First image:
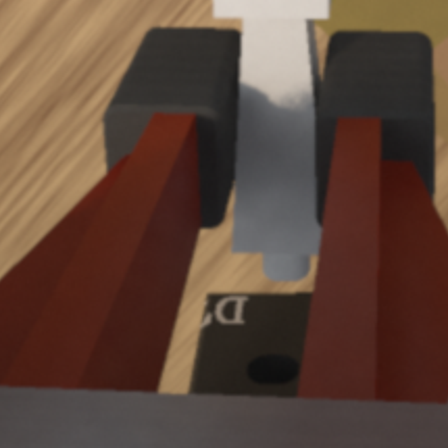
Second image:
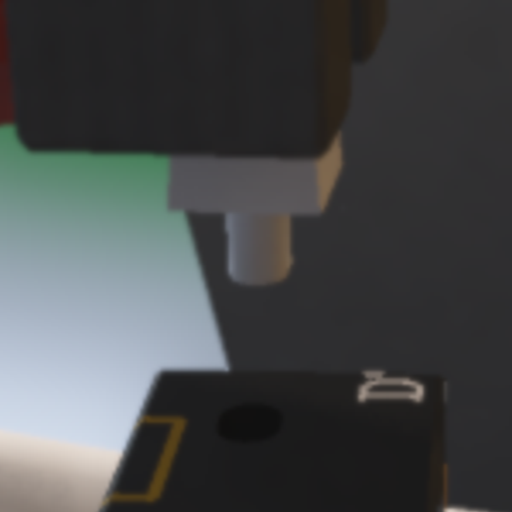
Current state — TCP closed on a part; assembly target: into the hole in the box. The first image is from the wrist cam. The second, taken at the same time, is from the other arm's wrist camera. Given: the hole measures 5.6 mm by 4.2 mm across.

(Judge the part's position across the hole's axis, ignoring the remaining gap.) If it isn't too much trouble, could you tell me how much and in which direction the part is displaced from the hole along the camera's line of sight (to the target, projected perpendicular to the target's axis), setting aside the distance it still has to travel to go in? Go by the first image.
1.1 mm away from the camera
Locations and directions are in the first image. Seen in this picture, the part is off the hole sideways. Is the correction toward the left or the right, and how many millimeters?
Toward the left, 1.7 mm
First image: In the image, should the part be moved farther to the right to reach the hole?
No
